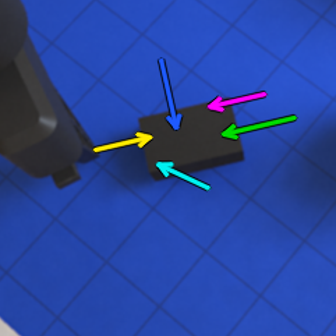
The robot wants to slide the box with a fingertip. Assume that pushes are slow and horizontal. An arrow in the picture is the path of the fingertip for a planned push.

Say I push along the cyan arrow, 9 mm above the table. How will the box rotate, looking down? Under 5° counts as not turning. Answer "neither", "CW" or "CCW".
CW
